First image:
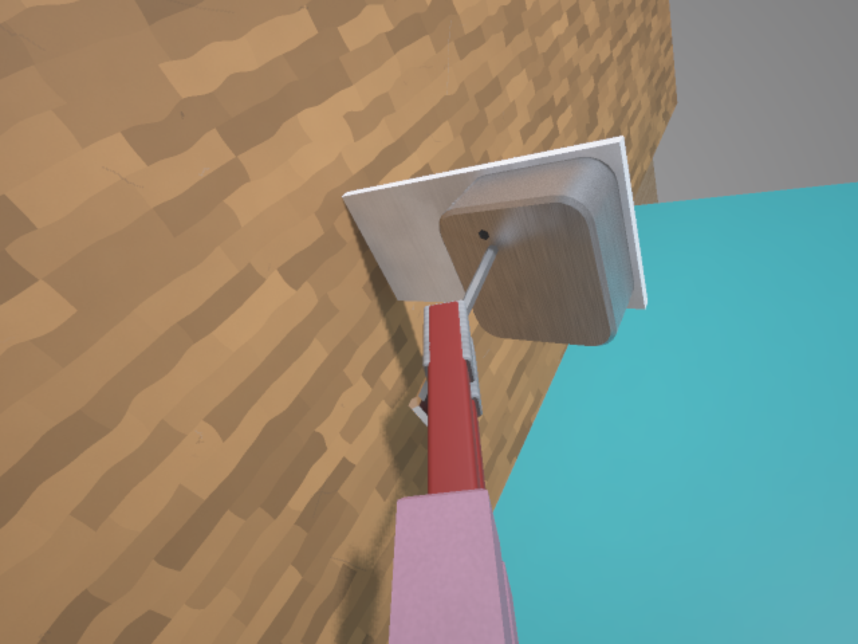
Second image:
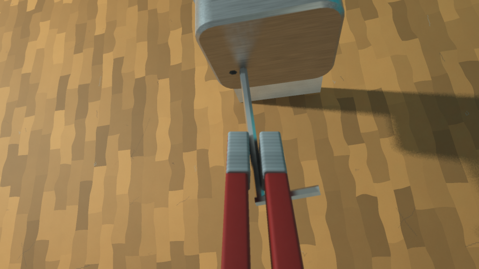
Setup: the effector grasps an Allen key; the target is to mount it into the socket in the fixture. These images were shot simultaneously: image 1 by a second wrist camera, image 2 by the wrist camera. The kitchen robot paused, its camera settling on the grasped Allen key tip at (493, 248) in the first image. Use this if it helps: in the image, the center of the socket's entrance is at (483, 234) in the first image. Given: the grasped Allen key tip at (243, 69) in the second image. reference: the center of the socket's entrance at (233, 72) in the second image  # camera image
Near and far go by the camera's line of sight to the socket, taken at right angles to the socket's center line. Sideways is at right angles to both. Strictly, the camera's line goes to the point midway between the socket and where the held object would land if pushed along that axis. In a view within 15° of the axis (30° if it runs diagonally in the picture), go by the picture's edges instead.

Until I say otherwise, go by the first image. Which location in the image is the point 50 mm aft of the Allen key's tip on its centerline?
(447, 347)

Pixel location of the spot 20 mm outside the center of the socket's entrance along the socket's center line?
(458, 265)

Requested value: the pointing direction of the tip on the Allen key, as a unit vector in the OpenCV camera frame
[0.37, -0.71, 0.59]

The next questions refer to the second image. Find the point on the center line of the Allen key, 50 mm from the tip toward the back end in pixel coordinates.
(254, 152)

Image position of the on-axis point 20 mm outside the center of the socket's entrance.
(234, 105)

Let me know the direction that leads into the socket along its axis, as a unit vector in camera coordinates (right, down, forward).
[-0.05, -0.94, 0.33]

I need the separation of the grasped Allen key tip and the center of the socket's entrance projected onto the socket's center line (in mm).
0.4 mm

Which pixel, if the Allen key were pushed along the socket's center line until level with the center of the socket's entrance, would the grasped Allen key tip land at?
(243, 68)

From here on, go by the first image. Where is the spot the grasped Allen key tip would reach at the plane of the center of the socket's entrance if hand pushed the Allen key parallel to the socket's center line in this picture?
(493, 248)

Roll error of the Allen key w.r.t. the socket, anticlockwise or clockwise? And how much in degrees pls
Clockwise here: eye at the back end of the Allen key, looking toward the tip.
Can't tell exactly from this view: somewhere between 18° clockwise and 18° anticlockwise. I'd look again from closer, or from another side.

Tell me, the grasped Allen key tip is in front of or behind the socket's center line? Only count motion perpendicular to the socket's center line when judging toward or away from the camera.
Behind

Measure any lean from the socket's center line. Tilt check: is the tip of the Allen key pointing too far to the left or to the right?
left

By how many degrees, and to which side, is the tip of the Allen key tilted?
8° to the left

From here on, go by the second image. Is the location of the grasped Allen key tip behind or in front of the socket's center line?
In front

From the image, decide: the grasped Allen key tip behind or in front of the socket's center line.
In front
